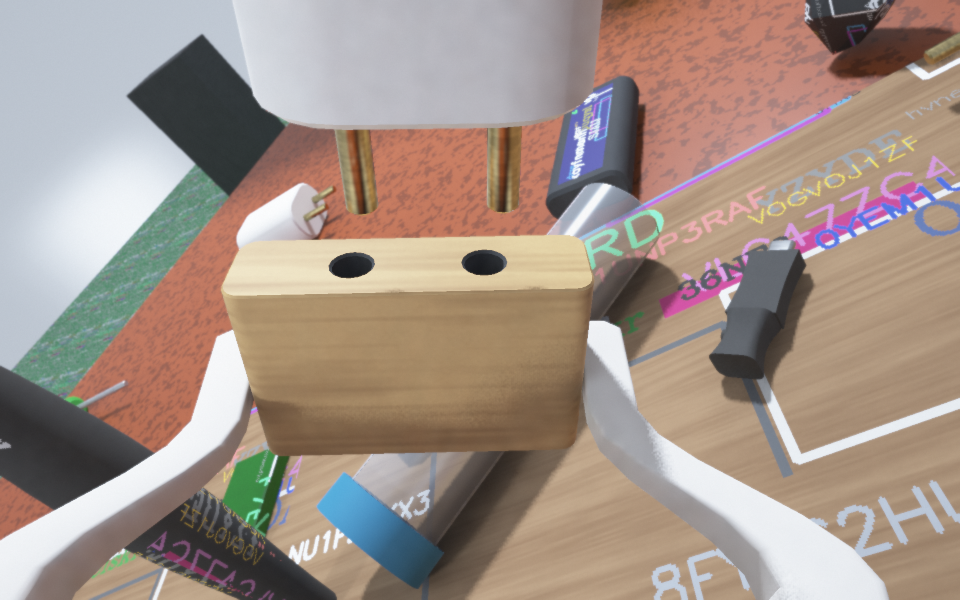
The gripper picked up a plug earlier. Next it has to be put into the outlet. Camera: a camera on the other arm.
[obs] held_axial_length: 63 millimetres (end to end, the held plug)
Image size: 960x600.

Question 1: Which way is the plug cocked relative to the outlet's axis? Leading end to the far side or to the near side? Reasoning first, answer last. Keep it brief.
If it were straight, the plug would be seen about 60° from end-on
It's seen about 58° from end-on
Its tail end leans 60 - 58 = 2° to the near side, so its leading end points to the far side
So: Far side

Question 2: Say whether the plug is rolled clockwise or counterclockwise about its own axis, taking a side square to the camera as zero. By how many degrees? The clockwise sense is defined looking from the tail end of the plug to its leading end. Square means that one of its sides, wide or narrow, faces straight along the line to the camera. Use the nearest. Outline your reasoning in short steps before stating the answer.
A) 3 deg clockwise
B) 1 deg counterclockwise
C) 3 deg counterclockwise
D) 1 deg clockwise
Across its leading end, its midline runs from [347, 209] to [518, 206]
Square to the camera, that would run from [346, 211] to [517, 203]
So it's rolled about 3° clockwise
So: A

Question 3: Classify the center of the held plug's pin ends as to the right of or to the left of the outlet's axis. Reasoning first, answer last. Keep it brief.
Leading end at [432, 207], outlet at [418, 263]
Gap along the axis ≈ 9.0 mm
Pushed straight in, it lands at [436, 262]
Its miss has a component of 18.0 px right
Scale that way ≈ 6.98 px/mm
Offset = 18.0 / 6.98 = 2.6 mm
So: Right
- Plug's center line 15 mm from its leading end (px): [427, 102]
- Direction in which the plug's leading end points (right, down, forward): [0.00, 0.77, 0.64]
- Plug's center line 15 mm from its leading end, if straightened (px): [426, 100]
